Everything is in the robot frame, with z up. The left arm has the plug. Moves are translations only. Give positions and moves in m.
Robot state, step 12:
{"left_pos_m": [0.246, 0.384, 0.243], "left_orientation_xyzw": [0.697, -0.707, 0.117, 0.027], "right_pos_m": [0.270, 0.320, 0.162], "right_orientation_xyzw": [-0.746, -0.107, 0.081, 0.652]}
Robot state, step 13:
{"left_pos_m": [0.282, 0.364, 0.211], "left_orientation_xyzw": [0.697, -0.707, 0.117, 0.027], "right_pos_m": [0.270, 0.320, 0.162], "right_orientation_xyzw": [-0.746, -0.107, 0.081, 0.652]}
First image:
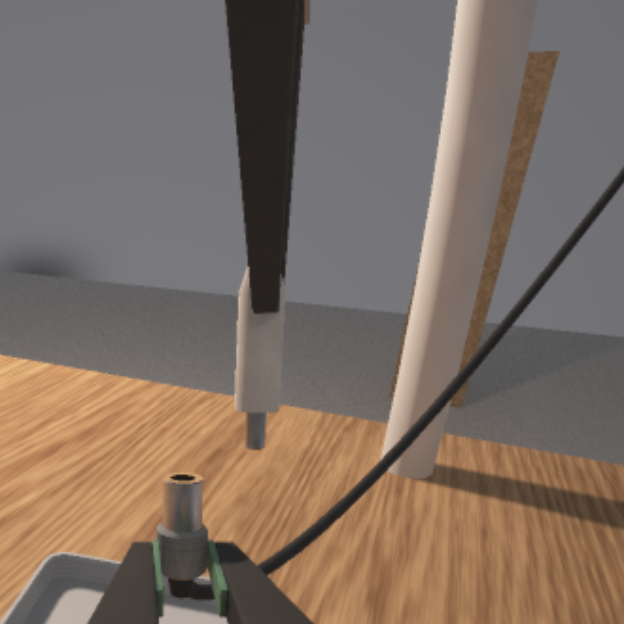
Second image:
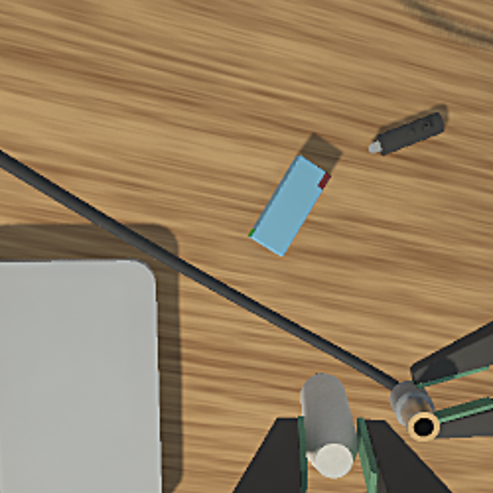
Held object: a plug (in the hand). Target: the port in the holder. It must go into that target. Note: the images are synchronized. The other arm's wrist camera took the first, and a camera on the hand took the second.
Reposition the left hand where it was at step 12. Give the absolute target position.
[0.246, 0.384, 0.243]
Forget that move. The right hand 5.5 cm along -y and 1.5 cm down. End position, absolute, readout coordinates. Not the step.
[0.270, 0.265, 0.147]
